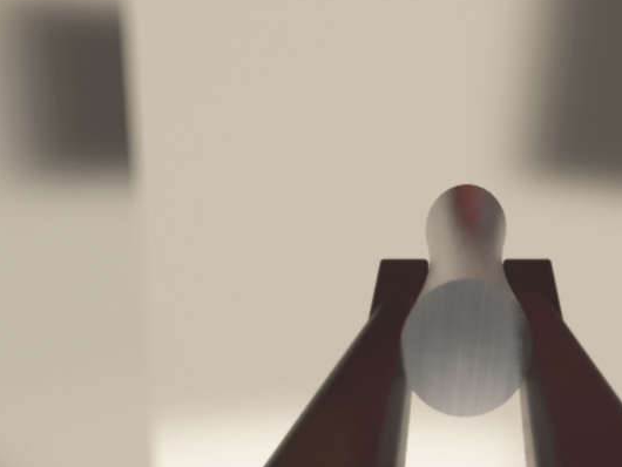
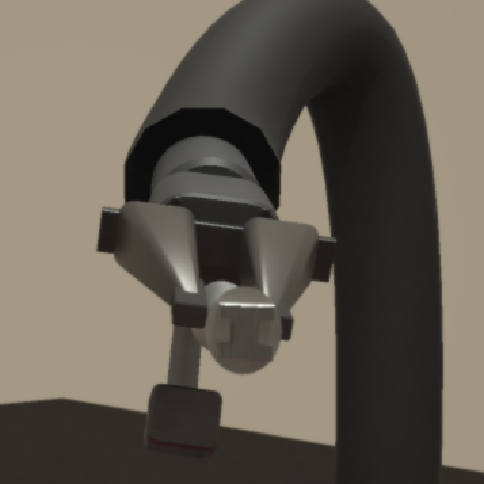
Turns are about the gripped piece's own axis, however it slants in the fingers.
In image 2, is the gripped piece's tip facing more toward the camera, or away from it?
toward
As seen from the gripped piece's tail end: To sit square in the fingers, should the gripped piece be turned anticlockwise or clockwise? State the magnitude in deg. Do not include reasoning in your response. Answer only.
anticlockwise, 5°
